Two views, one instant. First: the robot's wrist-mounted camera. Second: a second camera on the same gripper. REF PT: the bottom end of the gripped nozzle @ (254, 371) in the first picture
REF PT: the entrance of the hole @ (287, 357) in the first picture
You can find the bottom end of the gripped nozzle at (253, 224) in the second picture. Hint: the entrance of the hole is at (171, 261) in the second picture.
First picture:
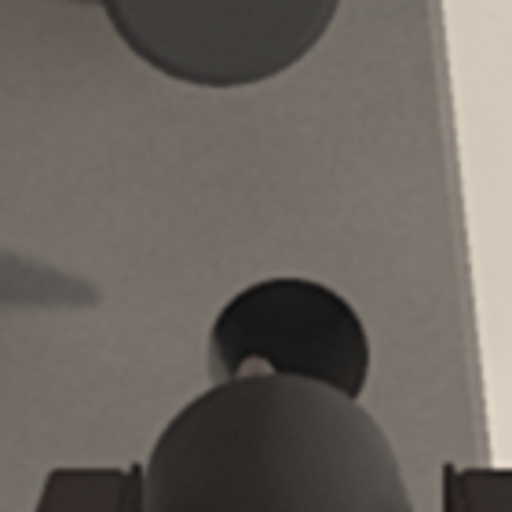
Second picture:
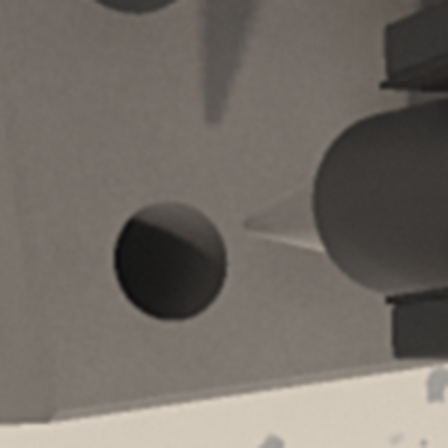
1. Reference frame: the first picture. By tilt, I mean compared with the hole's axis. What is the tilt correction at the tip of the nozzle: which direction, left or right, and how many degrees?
Right, 2.8°
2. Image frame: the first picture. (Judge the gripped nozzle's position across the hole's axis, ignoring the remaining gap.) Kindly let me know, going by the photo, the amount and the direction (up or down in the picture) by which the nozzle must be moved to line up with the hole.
Down, 3.0 mm
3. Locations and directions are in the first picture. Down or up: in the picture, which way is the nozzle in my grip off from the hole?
up
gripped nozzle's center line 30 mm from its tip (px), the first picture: (270, 484)
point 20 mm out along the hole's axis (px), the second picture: (237, 244)
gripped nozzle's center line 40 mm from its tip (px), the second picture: (429, 198)
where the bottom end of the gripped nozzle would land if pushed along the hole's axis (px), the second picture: (196, 239)
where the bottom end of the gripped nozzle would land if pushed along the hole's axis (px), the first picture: (257, 321)
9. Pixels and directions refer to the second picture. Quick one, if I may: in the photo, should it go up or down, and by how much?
Down, 1.6 mm
